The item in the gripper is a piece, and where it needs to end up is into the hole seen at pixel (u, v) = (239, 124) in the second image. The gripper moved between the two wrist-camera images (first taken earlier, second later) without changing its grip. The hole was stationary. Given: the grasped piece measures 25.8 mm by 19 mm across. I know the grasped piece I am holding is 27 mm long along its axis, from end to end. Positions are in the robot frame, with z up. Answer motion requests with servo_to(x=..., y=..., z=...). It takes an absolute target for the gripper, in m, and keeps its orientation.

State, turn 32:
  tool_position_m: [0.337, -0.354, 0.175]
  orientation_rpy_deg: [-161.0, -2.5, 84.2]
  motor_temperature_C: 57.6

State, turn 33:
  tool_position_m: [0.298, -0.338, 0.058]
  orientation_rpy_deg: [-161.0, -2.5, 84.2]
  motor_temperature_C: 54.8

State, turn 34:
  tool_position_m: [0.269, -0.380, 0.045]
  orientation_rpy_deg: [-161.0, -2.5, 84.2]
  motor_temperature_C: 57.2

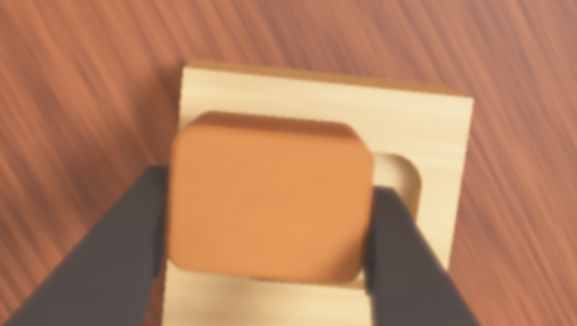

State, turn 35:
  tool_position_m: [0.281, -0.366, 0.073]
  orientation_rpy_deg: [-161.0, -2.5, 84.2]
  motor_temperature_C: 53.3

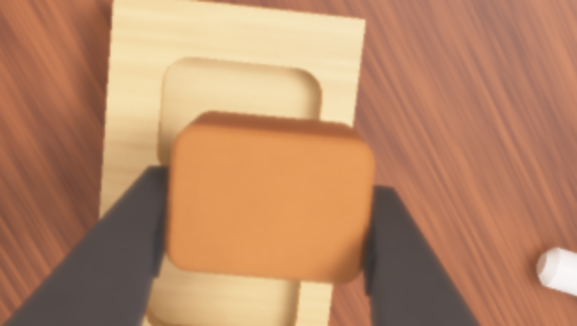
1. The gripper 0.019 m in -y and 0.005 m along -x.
servo_to(x=0.276, y=-0.385, z=0.073)
